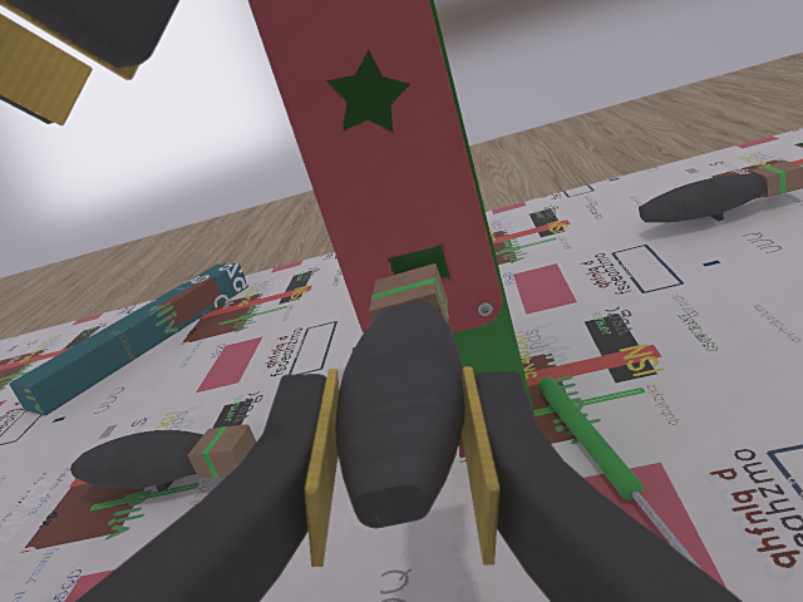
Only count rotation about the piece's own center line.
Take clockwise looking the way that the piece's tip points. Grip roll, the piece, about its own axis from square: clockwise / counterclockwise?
counterclockwise
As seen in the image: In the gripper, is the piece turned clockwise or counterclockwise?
counterclockwise
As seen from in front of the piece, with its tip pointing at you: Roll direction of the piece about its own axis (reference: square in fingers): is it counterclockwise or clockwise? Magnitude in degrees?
clockwise, 18°
